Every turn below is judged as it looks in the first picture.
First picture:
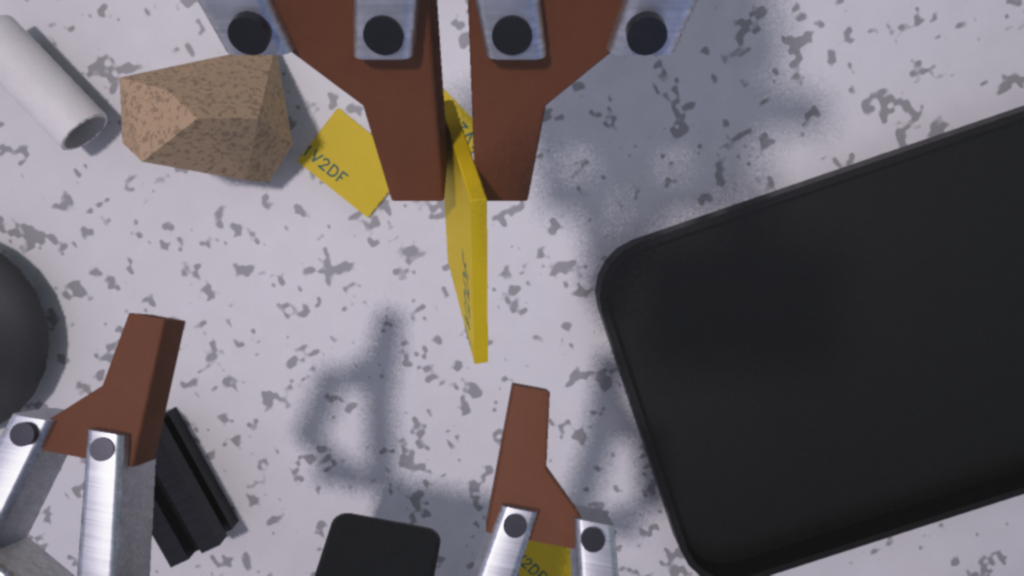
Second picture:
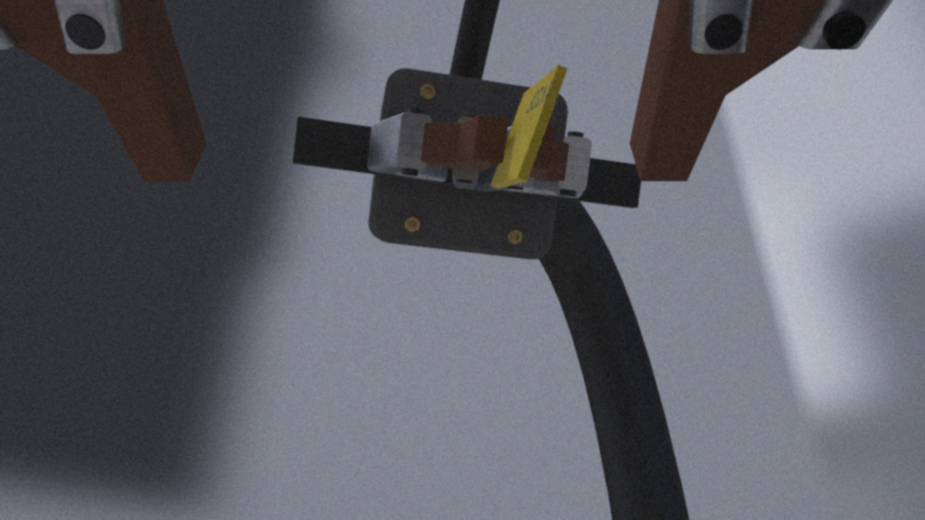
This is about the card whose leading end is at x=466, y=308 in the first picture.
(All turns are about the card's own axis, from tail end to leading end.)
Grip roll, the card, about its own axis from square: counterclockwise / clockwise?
Counterclockwise
